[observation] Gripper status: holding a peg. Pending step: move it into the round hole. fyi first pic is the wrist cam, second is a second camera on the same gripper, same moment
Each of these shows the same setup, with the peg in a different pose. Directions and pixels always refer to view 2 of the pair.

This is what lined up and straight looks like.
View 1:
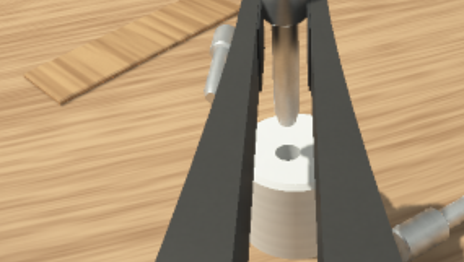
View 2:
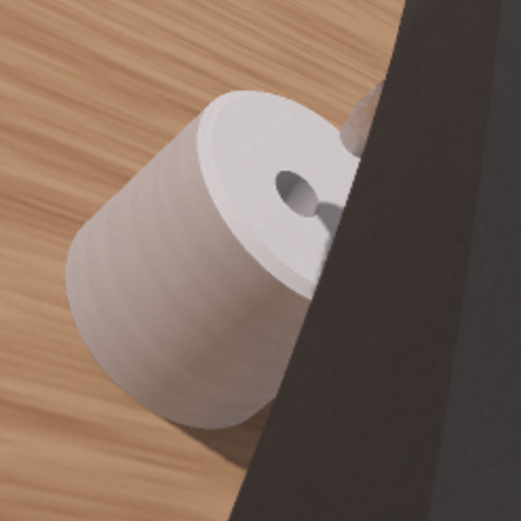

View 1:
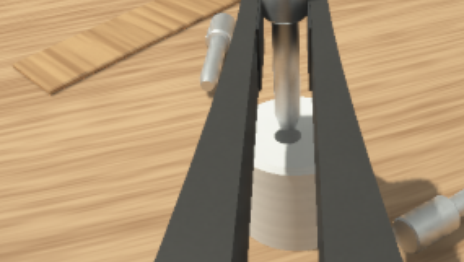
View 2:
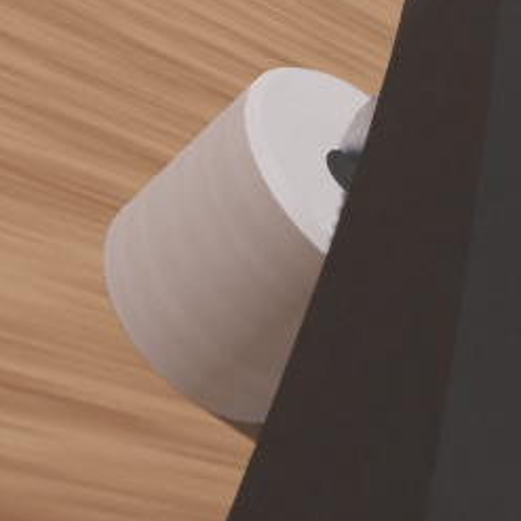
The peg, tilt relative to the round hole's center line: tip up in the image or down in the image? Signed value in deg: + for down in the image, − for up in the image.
1.4
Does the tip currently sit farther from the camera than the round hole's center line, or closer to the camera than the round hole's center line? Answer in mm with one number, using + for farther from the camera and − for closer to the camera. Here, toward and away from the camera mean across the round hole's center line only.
4
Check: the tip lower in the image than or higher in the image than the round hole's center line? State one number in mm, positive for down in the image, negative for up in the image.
-1
